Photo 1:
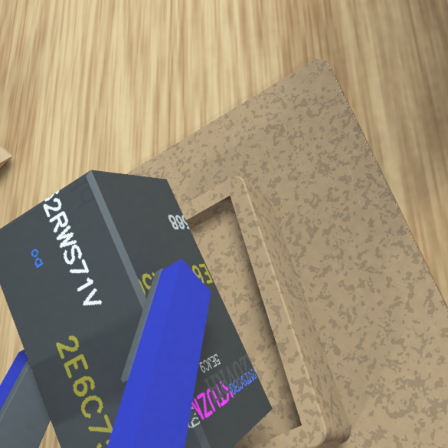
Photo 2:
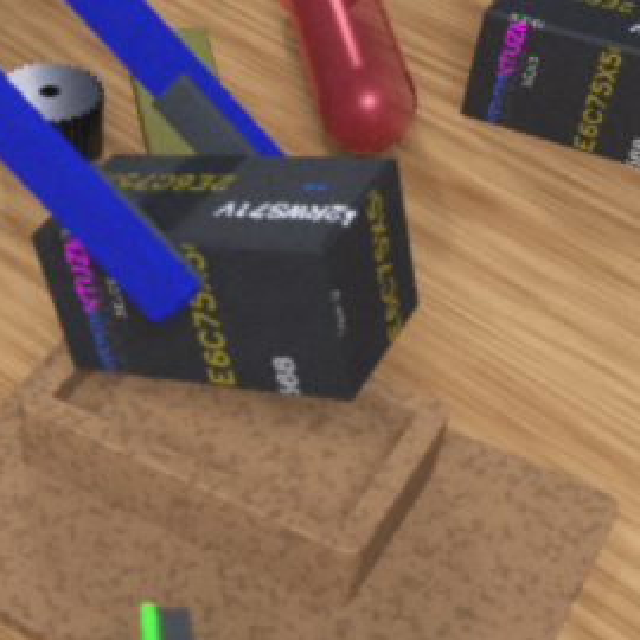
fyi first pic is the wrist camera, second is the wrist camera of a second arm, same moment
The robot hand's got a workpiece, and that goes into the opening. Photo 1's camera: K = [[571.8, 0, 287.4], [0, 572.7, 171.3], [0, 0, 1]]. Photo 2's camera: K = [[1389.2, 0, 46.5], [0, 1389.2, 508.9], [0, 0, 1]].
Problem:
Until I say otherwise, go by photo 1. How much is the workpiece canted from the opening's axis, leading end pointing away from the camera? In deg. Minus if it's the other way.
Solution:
+10.8
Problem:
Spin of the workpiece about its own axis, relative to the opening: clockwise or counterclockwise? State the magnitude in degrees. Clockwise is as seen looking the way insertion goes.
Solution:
1.1° counterclockwise
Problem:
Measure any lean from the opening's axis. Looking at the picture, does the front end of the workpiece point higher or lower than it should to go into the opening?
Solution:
higher
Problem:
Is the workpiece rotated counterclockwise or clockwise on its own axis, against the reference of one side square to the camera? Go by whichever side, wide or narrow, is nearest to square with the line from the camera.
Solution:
Counterclockwise
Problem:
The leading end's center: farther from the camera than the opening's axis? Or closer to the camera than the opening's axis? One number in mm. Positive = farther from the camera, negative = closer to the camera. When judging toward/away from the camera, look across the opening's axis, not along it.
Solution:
+0.1
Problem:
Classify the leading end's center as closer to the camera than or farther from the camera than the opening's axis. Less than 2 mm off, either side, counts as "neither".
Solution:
neither
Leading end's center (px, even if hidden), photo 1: [169, 315]
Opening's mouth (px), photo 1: [207, 325]
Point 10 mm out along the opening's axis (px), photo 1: [185, 320]
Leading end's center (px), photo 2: [241, 341]
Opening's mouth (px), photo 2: [233, 404]
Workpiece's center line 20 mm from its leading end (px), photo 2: [219, 248]
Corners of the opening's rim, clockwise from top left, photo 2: [139, 299], [419, 412], [342, 525], [50, 395]
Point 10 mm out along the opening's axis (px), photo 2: [237, 366]
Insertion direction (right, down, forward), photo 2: [0.02, 0.66, 0.75]
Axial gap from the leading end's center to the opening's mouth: 16.5 mm
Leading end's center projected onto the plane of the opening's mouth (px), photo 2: [234, 404]
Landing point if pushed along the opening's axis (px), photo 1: [207, 324]
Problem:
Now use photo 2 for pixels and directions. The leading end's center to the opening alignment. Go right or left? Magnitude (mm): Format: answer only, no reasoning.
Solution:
0.3 mm left
